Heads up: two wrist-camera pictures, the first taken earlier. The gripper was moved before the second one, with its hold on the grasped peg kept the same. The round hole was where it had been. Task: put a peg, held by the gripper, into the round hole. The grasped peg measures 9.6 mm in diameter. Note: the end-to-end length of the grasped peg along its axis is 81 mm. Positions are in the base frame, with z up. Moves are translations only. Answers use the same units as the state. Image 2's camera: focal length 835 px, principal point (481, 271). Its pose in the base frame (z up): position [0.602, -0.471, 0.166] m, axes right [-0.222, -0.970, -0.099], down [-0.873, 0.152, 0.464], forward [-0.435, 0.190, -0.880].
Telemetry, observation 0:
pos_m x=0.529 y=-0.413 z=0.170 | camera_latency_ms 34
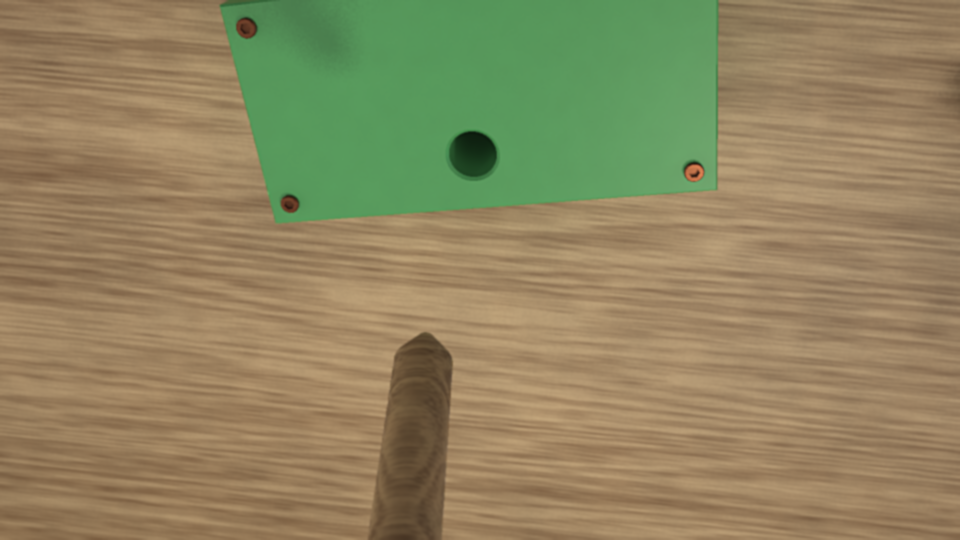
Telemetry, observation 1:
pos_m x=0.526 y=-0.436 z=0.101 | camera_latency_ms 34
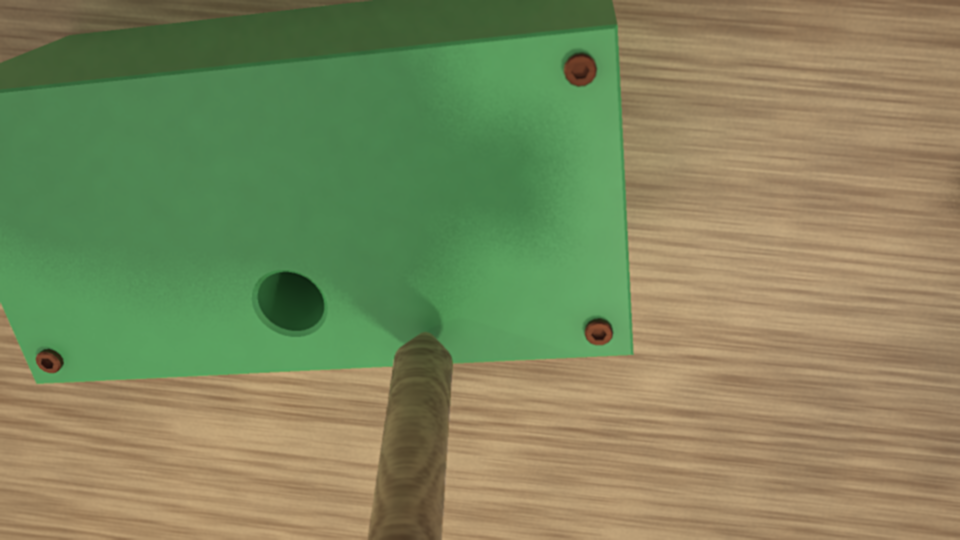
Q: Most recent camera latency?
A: 34 ms
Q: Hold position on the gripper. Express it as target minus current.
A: x=0.000 y=0.000 z=0.000
